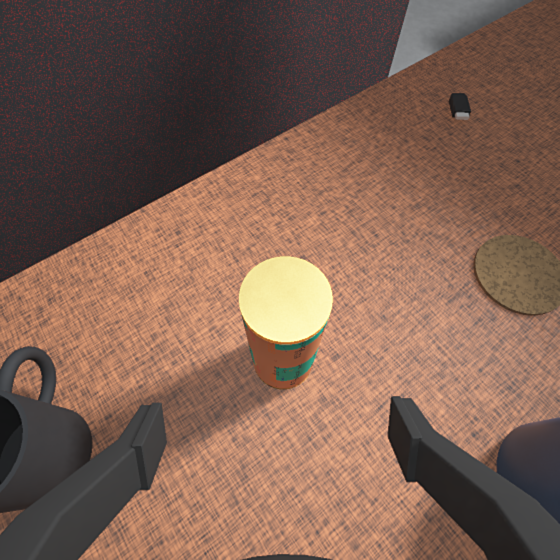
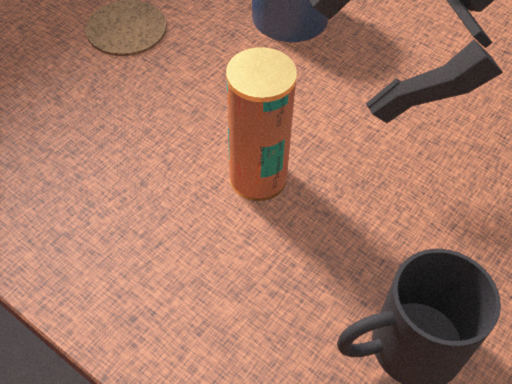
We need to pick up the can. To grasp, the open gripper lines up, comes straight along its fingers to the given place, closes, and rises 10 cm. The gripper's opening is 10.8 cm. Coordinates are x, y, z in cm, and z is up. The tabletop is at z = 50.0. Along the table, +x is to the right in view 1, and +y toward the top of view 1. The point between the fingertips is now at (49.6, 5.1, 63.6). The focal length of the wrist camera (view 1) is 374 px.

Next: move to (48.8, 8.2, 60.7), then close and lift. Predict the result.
A finger catches its edge, and pushes it aside.

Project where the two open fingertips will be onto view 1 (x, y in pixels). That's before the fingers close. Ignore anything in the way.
(171, 371) and (354, 366)

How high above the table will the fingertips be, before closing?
10.7 cm

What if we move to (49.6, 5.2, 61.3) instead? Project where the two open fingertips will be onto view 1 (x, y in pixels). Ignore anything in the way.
(177, 425) and (377, 420)

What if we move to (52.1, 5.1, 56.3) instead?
(233, 435) and (397, 430)

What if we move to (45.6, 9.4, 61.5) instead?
(114, 348) and (300, 344)

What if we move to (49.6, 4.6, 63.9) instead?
(161, 432) and (391, 426)

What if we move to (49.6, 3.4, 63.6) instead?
(159, 462) and (393, 455)

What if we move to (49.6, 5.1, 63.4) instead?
(165, 423) and (387, 417)

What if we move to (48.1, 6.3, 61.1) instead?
(152, 405) and (347, 400)

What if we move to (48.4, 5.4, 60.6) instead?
(158, 422) and (352, 417)
